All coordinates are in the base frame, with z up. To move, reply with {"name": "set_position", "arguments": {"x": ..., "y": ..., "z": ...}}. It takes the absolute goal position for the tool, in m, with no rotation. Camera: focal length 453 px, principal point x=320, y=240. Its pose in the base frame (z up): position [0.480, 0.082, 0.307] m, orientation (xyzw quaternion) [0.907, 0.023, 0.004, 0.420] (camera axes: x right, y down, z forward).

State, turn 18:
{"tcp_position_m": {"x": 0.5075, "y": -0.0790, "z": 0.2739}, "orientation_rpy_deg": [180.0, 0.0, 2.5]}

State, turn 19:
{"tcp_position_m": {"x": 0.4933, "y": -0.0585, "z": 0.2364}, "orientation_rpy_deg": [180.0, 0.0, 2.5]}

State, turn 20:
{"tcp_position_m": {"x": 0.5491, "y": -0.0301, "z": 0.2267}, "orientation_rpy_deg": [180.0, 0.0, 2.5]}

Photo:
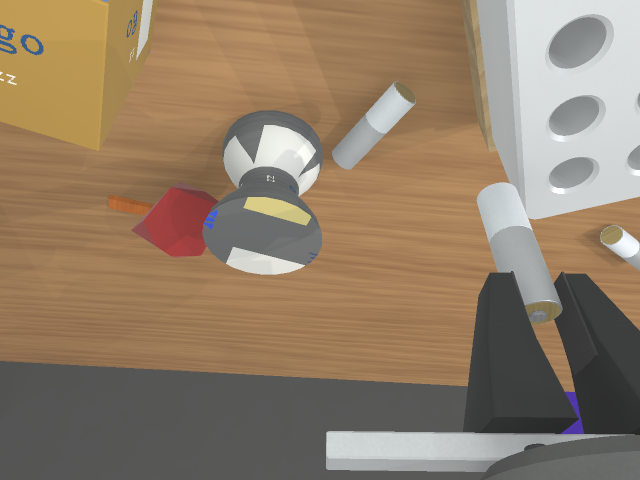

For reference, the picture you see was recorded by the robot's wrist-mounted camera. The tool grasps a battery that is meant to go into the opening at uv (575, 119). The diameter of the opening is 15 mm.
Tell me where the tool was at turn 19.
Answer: {"x": 0.4933, "y": -0.0585, "z": 0.2364}
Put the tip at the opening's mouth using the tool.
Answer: {"name": "set_position", "arguments": {"x": 0.5648, "y": 0.0012, "z": 0.2227}}
